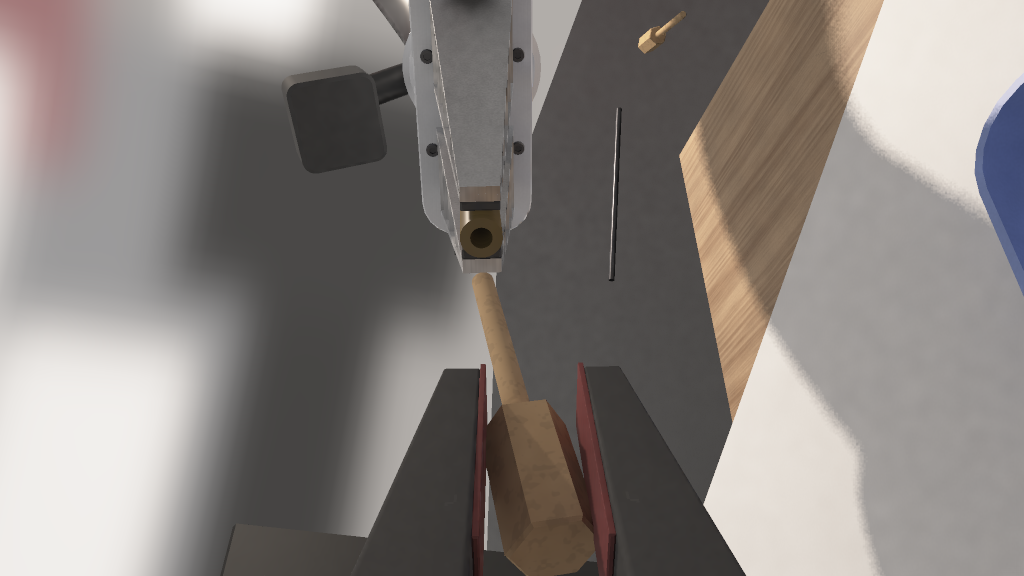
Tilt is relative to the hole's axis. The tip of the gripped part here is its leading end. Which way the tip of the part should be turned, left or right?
It should be turned to the right.
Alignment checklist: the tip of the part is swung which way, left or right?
left
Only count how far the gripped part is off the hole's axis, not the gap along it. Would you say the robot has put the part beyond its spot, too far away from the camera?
Yes
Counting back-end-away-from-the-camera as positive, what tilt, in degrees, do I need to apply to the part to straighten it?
-7.0 degrees
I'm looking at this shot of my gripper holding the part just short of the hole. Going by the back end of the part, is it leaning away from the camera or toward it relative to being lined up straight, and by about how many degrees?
Away from the camera, 7.0°
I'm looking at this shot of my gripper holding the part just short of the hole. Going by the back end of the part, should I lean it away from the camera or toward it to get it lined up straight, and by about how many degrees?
Toward the camera, 7.0°
